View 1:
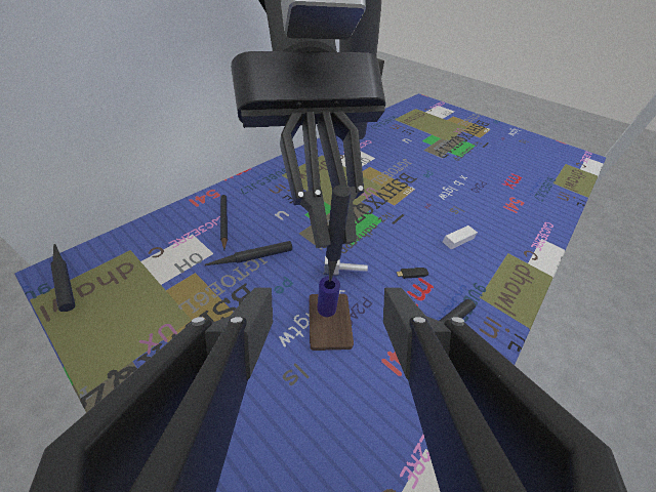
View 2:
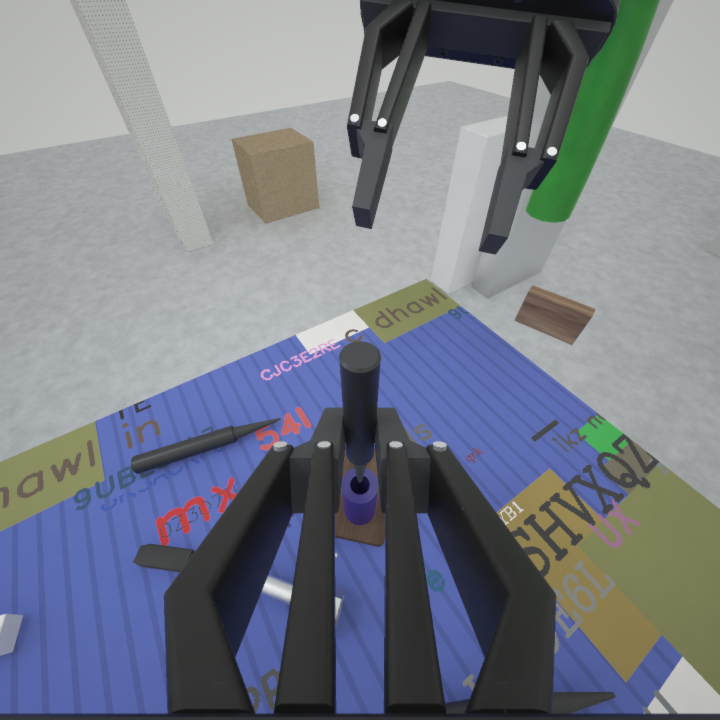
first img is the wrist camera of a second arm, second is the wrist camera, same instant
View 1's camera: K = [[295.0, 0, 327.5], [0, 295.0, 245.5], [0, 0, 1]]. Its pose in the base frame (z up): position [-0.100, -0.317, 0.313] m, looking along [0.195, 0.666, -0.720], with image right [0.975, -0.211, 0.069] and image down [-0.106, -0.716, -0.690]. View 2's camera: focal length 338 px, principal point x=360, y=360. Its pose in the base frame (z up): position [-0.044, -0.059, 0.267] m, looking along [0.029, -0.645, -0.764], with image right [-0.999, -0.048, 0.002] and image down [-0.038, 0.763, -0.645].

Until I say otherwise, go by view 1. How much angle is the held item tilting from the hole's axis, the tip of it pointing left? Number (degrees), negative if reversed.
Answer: 0

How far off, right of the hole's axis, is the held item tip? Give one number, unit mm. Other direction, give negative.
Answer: 0.0

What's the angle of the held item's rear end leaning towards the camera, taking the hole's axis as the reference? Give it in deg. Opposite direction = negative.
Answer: 0
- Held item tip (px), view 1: x=330, y=281
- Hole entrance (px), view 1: x=329, y=284
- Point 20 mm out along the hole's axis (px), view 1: x=331, y=272
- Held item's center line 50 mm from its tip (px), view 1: x=334, y=248
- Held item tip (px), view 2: x=360, y=480
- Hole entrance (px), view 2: x=359, y=484
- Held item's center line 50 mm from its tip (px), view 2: x=360, y=443
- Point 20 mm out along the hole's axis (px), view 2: x=360, y=472
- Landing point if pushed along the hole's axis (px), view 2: x=359, y=484
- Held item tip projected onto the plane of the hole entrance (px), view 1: x=329, y=284
